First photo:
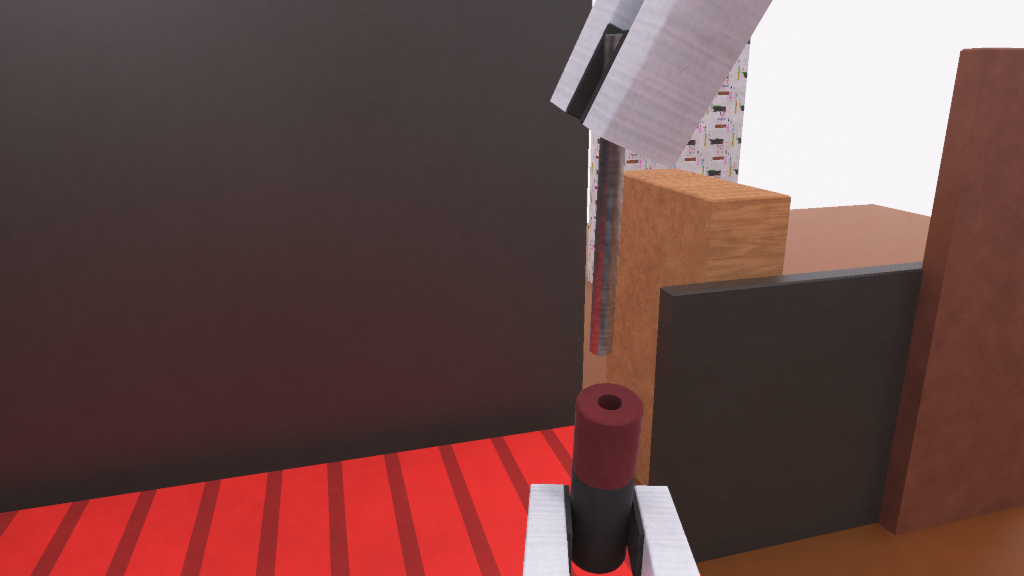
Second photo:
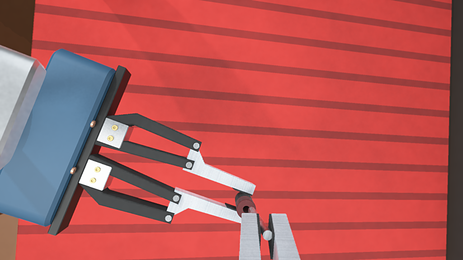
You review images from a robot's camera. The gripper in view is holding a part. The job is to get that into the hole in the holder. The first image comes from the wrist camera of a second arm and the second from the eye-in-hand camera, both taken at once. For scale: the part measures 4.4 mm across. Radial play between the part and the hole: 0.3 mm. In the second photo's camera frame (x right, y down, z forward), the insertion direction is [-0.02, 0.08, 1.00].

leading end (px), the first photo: (600, 349)
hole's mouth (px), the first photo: (609, 402)
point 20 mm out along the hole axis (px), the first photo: (617, 314)
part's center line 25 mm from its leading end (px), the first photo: (607, 227)
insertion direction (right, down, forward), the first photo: [-0.01, 0.88, 0.47]
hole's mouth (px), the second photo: (246, 209)
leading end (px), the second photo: (251, 210)
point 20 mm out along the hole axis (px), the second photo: (248, 215)
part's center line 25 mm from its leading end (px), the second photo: (257, 219)
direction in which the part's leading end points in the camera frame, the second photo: [-0.07, 0.08, 0.99]
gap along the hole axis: 11.0 mm
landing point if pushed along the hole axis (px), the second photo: (250, 207)
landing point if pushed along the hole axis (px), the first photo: (597, 396)

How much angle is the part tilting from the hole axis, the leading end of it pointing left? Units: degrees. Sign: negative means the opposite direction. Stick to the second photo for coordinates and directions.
+3

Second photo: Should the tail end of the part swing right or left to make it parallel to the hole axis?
left

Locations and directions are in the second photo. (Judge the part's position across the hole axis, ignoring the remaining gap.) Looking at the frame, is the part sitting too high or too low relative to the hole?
Too high

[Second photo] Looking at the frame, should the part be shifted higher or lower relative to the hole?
Lower

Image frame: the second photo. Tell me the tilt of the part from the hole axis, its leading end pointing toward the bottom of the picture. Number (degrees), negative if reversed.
0

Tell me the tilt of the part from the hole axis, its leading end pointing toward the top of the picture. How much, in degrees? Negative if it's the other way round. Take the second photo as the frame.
0
